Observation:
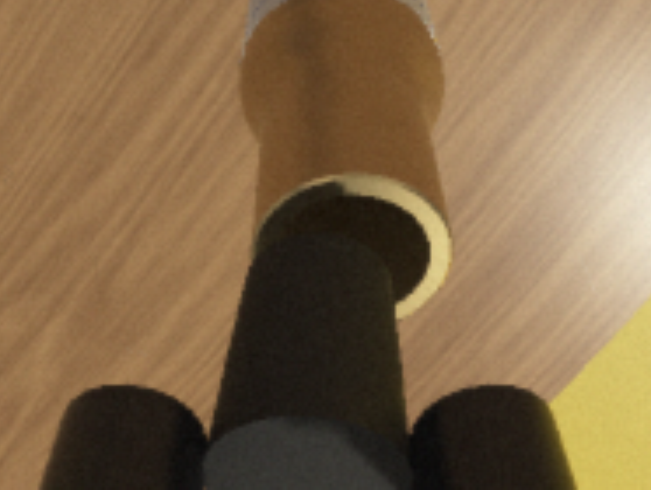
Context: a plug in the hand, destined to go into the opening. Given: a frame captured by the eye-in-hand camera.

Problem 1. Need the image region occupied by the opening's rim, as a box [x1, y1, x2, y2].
[274, 195, 430, 315]
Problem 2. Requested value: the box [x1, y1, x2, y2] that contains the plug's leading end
[246, 232, 391, 337]
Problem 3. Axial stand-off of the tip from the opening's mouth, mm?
5 mm
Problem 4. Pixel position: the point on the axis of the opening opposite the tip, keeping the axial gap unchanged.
[354, 286]
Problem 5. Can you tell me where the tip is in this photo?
[318, 287]
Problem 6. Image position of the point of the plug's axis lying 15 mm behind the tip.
[312, 390]
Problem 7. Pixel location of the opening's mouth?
[352, 257]
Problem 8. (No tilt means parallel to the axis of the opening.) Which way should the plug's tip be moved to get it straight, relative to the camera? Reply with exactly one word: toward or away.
away
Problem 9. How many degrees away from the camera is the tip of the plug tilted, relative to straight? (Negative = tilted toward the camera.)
-3.0°
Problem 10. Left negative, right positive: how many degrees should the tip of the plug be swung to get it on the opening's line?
-2.5°
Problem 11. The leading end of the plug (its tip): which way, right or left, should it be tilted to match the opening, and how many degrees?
Left, 2.5°
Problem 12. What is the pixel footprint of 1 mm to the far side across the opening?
7.5
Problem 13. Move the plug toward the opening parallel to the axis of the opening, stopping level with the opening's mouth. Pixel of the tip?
[318, 258]
